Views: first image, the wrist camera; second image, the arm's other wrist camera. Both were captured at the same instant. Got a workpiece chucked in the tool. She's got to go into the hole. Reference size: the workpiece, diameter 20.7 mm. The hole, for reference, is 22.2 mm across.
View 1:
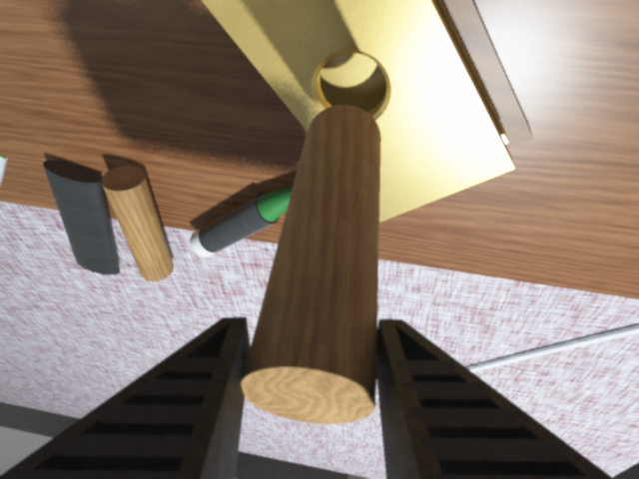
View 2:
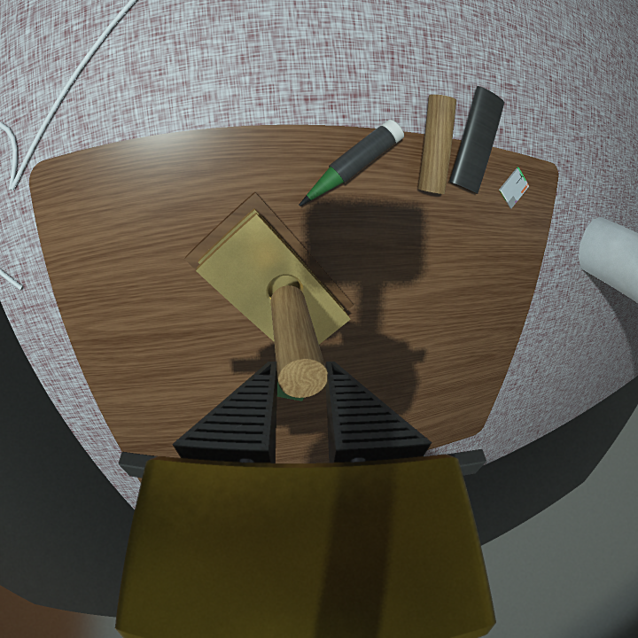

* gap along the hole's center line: 21.6 mm
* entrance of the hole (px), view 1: (350, 91)
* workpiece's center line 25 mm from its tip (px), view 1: (335, 196)
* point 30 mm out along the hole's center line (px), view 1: (334, 143)
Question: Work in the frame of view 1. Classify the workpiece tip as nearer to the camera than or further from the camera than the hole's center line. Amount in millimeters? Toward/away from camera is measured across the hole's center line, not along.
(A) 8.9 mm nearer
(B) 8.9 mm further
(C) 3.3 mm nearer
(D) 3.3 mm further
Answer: D
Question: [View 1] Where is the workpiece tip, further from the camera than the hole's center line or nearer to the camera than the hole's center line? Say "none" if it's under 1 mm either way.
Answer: further
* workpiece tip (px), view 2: (287, 301)
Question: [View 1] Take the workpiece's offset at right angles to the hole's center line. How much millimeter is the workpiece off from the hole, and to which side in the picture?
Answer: 2.1 mm to the right
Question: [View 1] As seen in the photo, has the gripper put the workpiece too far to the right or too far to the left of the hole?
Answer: It has put it too far to the right.
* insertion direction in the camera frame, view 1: [0.20, -0.71, 0.67]
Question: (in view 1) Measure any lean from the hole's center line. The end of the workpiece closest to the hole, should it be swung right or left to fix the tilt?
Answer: It should be swung right.
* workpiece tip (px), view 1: (343, 139)
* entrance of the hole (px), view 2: (284, 291)
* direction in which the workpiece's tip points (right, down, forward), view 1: [0.13, -0.72, 0.68]
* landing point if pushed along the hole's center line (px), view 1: (354, 103)
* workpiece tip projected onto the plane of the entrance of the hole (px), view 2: (282, 287)
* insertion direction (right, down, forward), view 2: [-0.23, -0.48, 0.85]
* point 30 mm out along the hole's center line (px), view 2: (292, 312)
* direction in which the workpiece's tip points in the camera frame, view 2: [-0.15, -0.49, 0.86]
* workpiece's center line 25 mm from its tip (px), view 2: (291, 321)
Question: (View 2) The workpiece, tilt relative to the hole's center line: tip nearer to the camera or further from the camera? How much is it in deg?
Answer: 1 deg further
